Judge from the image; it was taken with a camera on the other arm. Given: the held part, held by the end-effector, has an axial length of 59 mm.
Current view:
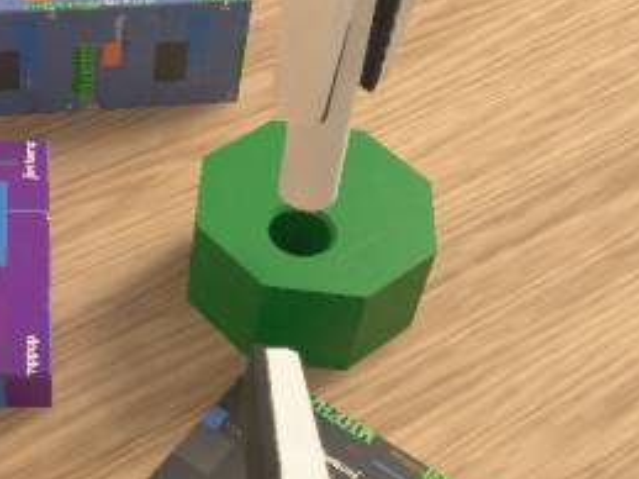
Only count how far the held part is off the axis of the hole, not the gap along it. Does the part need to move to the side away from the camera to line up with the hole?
Yes

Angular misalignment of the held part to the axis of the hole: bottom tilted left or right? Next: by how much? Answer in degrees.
right, 2 deg

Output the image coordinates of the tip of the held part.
(307, 190)

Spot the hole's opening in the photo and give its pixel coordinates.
(300, 229)

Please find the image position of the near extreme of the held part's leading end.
(303, 210)

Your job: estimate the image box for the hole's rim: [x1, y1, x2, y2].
[268, 207, 332, 253]

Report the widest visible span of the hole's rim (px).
64 px

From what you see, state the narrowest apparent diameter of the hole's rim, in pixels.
45 px

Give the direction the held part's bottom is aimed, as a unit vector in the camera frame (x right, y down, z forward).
[-0.02, 0.70, 0.71]

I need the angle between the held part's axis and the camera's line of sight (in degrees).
49 deg

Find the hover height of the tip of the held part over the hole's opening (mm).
17.9 mm
